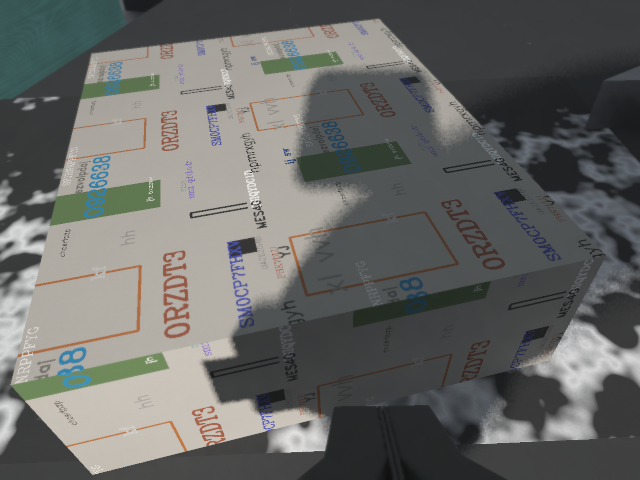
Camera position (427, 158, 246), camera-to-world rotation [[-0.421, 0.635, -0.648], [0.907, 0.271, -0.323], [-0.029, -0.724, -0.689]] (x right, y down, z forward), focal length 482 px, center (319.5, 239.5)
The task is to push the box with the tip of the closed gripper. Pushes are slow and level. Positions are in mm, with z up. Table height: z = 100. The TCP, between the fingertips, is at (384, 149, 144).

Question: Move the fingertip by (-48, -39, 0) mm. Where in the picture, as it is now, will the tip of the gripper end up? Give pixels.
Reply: (312, 248)

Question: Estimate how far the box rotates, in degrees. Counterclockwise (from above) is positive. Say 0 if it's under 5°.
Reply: 0

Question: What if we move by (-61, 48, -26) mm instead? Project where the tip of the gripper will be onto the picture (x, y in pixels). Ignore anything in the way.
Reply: (599, 365)

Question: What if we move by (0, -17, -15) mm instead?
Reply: (310, 446)
